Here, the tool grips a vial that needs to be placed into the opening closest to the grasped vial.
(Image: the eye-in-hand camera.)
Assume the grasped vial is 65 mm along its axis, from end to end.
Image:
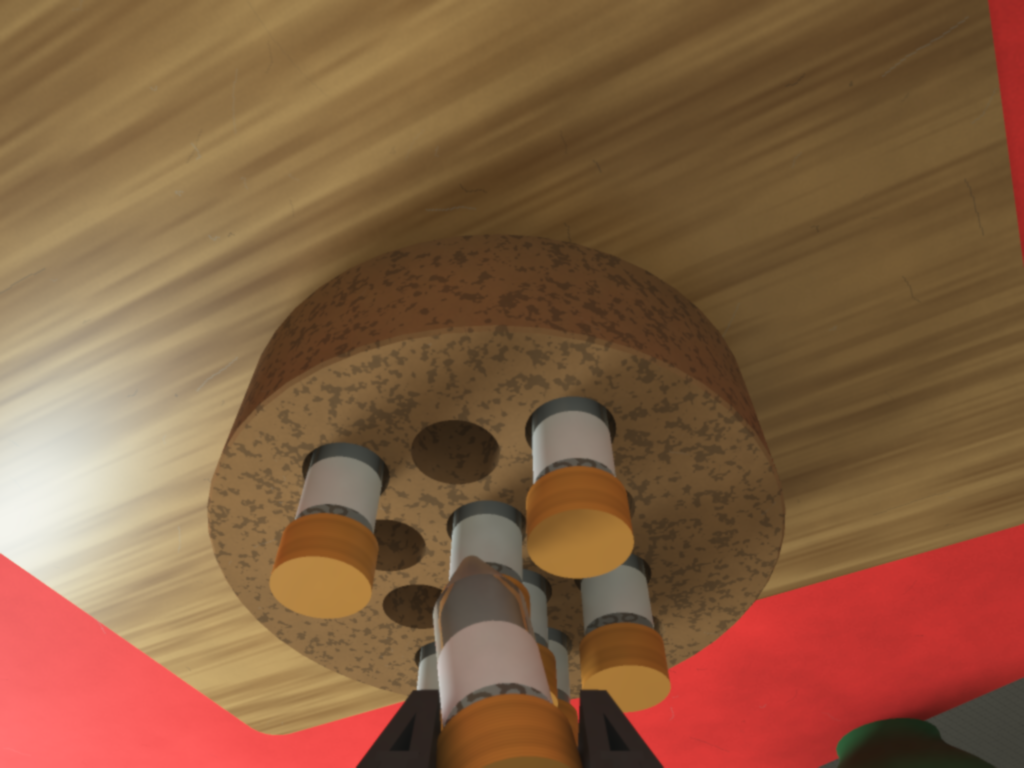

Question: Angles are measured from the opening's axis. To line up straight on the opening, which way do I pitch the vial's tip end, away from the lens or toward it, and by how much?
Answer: Toward the lens, 18°
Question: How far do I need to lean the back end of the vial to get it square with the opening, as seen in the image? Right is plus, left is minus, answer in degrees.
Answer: -7°
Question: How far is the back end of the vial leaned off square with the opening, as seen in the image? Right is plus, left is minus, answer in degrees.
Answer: 7°
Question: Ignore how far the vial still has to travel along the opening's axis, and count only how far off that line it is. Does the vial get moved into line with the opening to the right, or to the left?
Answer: left
